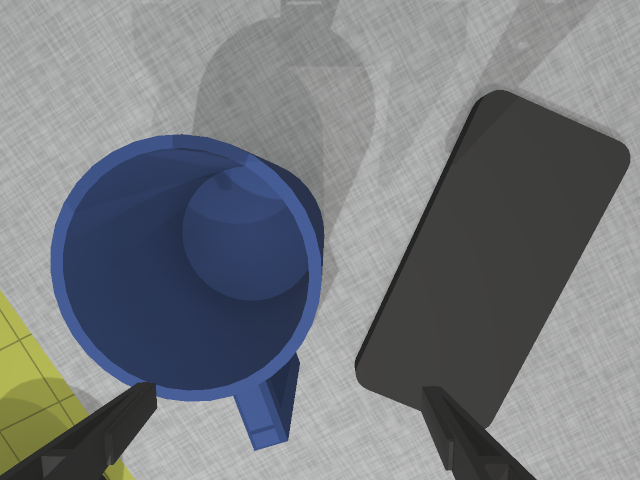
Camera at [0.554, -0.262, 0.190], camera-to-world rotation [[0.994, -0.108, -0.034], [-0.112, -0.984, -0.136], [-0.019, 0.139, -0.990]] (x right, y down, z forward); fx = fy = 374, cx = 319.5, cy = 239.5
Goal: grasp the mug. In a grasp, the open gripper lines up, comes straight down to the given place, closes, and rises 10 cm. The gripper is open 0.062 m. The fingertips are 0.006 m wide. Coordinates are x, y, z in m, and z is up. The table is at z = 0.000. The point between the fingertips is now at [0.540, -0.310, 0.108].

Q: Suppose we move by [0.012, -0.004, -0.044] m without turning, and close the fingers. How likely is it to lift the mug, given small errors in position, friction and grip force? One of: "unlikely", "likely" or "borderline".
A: borderline
